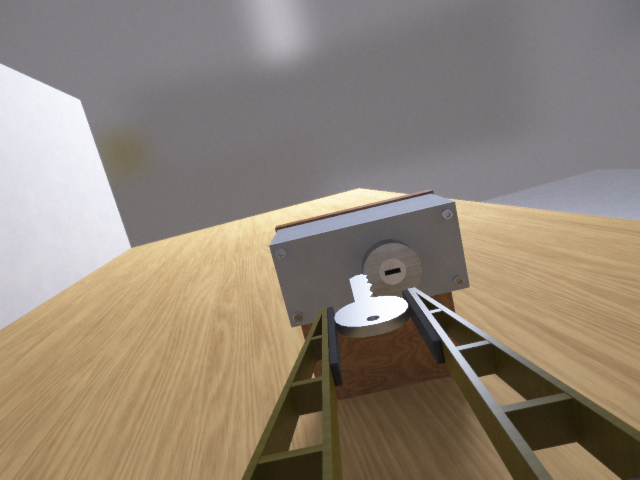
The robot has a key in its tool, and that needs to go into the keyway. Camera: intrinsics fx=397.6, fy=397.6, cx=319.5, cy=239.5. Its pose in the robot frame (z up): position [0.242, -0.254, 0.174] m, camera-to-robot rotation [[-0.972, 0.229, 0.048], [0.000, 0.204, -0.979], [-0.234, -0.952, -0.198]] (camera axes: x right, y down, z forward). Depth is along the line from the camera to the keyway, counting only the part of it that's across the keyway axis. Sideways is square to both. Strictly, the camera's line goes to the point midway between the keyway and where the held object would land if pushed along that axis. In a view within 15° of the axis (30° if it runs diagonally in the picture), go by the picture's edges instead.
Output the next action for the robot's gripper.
Tilt the key's back end 2° away from the camera, pivoting on its tip. Shift the key 15.1 mm right and 16.9 mm away from the camera. Then guide it straight in.
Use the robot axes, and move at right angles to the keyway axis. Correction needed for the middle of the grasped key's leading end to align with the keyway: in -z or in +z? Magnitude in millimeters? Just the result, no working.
13.1 mm -z
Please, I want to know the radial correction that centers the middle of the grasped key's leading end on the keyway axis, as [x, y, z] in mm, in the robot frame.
[-18.6, 0.0, -13.1]
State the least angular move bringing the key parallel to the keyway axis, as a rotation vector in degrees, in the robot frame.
[-2, 0, 0]
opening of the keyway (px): (392, 271)
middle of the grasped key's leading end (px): (358, 277)
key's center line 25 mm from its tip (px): (364, 295)
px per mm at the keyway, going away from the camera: 1.9
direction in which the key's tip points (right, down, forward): [0.01, -0.16, 0.99]
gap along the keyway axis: 37.8 mm
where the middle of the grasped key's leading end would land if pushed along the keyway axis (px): (351, 255)
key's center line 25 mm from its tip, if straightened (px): (365, 298)
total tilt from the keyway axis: 2°
